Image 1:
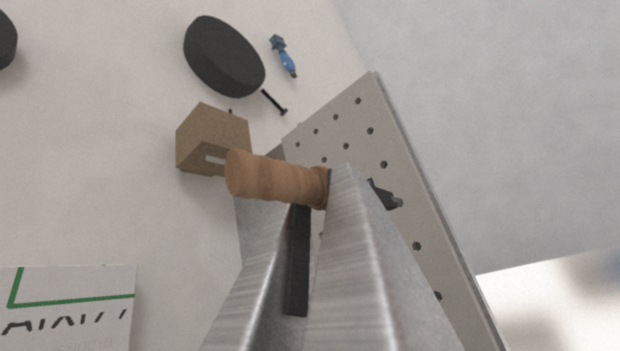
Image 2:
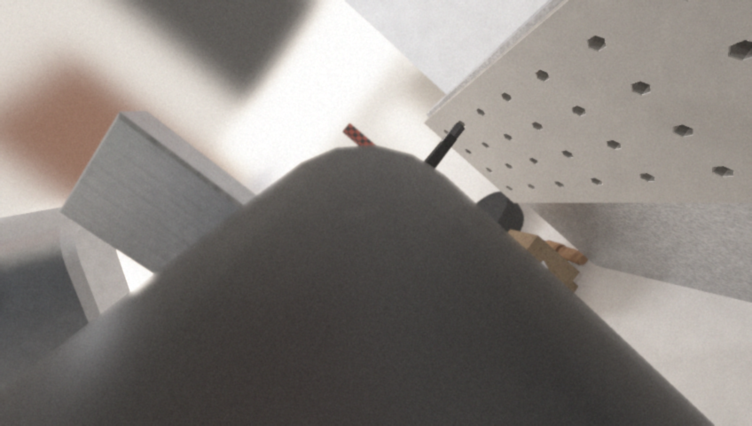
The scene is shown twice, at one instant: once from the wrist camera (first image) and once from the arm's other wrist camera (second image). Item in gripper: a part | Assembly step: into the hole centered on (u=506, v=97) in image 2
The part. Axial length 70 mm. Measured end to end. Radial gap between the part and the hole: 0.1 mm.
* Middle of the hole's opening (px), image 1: (398, 202)
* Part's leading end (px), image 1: (397, 202)
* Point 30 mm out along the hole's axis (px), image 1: (365, 196)
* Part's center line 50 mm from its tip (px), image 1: (306, 185)
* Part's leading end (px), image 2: (460, 126)
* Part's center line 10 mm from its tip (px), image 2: (442, 148)
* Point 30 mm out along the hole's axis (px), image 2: (455, 161)
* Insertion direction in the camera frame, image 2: [0.63, -0.78, 0.07]
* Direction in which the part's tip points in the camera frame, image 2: [0.63, -0.78, 0.07]
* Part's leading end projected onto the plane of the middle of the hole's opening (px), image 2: (498, 78)
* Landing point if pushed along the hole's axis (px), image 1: (418, 206)
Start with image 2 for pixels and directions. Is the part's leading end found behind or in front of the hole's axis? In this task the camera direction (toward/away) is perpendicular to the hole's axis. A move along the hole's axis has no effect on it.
In front
